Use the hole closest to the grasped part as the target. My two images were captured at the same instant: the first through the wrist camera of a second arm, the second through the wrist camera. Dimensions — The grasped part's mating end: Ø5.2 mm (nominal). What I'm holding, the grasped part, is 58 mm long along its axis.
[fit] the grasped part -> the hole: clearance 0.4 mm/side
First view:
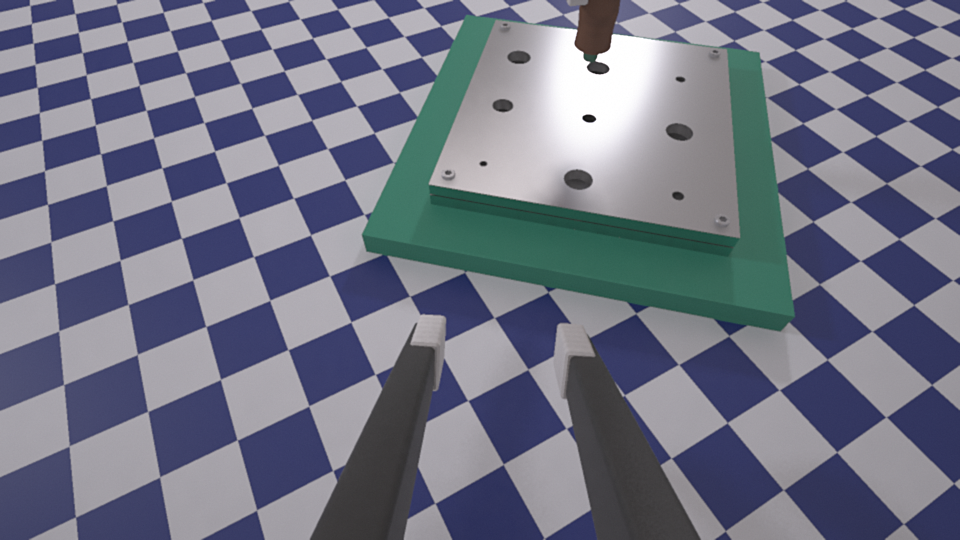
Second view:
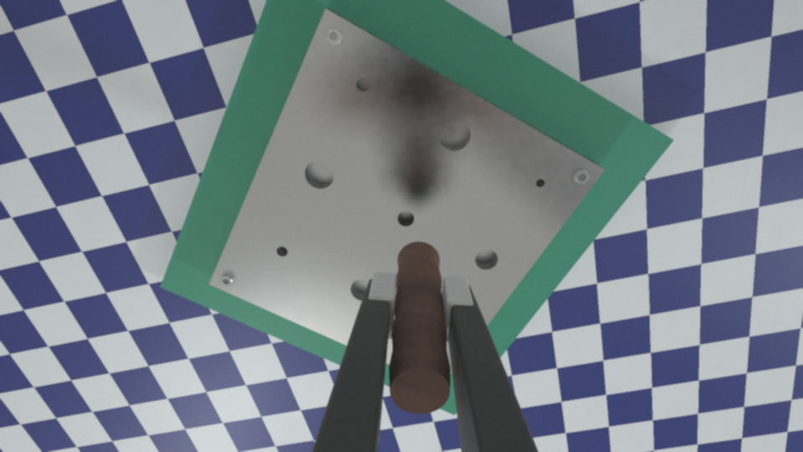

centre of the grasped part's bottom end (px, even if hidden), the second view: (418, 252)
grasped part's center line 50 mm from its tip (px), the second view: (419, 363)
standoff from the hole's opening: 26 mm

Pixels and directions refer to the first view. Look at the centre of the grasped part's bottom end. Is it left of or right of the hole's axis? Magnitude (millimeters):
left, 4 mm

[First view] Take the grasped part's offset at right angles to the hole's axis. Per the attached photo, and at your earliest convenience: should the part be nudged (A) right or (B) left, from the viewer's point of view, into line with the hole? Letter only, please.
A
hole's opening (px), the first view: (589, 118)
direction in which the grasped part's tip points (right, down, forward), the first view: [0.00, 0.58, 0.81]
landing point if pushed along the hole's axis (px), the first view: (578, 119)
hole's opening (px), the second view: (405, 218)

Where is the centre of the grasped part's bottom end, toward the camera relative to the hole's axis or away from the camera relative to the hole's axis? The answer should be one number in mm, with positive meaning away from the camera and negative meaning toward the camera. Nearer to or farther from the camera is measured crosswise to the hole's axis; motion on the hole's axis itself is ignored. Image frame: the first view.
-2

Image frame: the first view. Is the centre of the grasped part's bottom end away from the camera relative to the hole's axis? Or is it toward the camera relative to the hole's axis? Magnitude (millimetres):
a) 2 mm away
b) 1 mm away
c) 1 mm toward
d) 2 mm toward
d
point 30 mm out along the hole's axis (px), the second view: (403, 258)
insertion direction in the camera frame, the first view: [0.00, 0.58, 0.81]
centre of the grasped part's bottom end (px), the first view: (589, 58)
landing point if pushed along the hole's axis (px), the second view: (418, 219)
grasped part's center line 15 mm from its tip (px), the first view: (597, 15)
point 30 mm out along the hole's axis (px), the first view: (604, 45)

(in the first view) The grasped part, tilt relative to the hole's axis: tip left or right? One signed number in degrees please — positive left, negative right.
0
